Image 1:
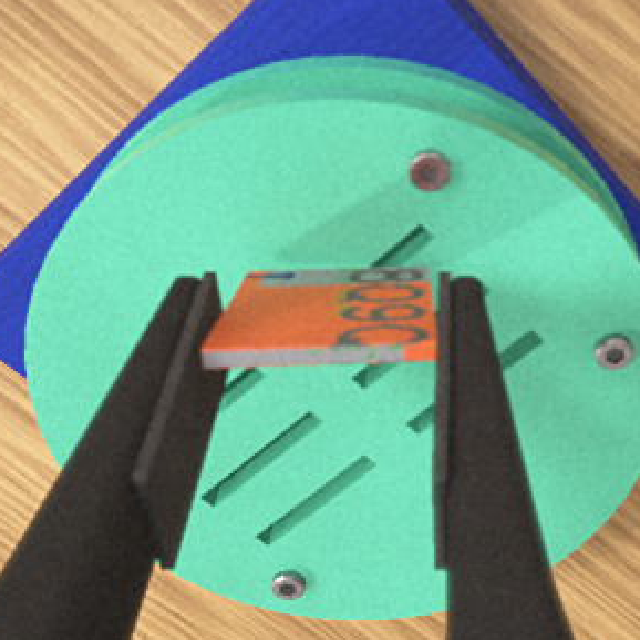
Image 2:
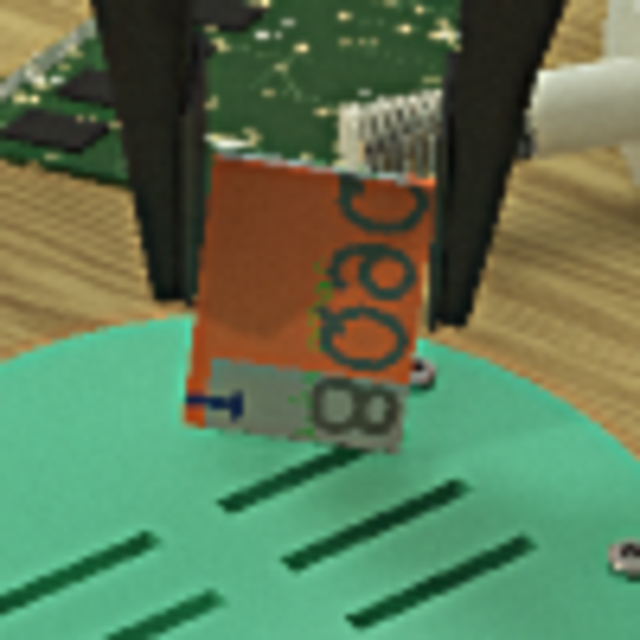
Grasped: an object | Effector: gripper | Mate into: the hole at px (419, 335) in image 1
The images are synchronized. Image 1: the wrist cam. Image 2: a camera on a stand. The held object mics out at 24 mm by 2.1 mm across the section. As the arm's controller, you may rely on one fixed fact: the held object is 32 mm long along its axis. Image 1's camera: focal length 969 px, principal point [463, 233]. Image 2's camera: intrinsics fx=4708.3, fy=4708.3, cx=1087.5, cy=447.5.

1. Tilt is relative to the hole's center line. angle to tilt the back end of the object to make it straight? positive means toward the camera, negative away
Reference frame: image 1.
-16°
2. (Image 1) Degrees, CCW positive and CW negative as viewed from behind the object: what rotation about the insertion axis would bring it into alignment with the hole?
42°
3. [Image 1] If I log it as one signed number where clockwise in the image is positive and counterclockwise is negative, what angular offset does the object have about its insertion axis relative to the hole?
42°
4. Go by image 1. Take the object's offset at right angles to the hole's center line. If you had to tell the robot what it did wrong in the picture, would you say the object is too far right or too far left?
I'd say it's too far left.
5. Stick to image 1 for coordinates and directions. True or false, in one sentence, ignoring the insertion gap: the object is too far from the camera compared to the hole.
False, it is not too far from the camera.
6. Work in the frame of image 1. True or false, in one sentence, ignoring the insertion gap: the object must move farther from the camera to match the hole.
True, it must move farther from the camera.
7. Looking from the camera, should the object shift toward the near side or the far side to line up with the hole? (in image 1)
Far side
